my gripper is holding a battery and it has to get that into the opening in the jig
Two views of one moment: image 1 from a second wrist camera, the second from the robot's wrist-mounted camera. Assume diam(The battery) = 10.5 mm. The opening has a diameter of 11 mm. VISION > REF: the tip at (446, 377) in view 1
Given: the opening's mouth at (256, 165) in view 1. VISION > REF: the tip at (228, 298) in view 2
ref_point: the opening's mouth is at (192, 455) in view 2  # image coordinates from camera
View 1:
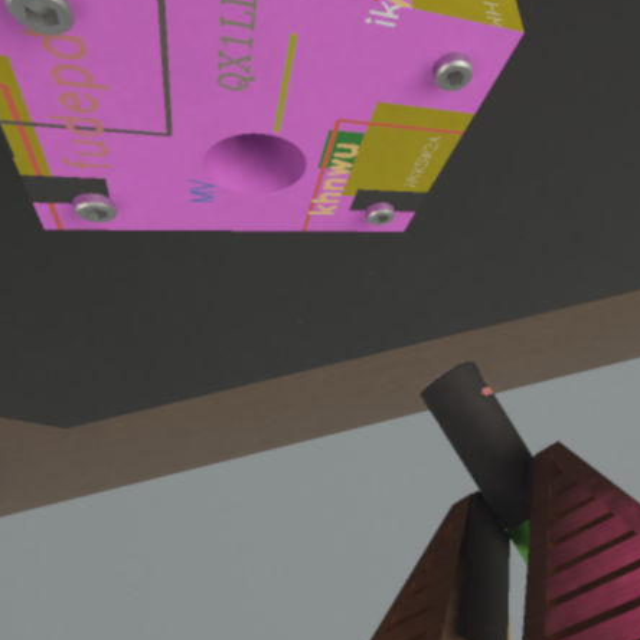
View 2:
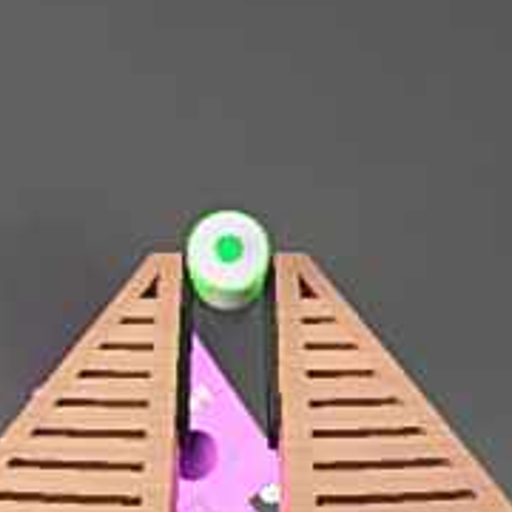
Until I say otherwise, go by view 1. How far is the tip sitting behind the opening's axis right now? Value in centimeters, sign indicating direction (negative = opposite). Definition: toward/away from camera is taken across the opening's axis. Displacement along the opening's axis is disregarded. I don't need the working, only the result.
2.78
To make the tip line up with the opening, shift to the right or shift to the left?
Left
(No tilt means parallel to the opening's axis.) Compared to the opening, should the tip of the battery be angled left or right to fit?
Right.
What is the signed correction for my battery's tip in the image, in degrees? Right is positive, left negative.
18°
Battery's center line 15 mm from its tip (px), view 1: (494, 454)
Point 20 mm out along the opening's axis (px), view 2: (215, 479)
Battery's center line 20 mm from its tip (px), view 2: (228, 280)
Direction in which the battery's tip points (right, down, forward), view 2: [0.03, 0.25, 0.97]
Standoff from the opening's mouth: 2.20 cm
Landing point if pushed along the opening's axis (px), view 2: (201, 293)
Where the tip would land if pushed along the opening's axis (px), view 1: (413, 249)
